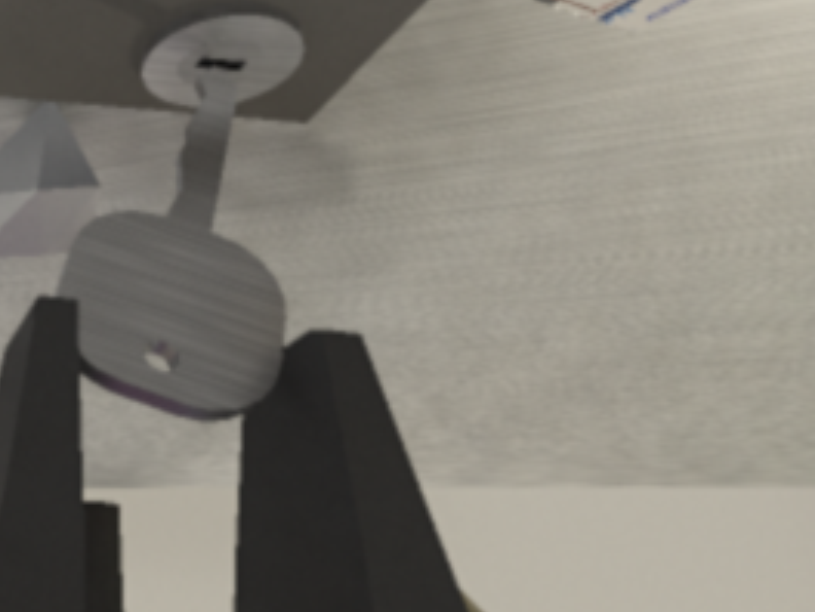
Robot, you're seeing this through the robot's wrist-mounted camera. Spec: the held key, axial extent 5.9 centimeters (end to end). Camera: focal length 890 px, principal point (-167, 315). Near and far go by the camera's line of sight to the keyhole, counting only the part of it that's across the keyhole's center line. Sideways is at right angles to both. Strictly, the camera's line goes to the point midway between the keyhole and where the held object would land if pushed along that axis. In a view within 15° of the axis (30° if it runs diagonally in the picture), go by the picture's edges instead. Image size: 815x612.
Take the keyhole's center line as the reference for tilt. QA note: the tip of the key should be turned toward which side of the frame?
Left
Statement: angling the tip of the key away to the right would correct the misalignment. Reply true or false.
false
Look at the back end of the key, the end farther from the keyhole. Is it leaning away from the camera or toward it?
Toward it
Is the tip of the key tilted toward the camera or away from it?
away
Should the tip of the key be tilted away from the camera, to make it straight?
No
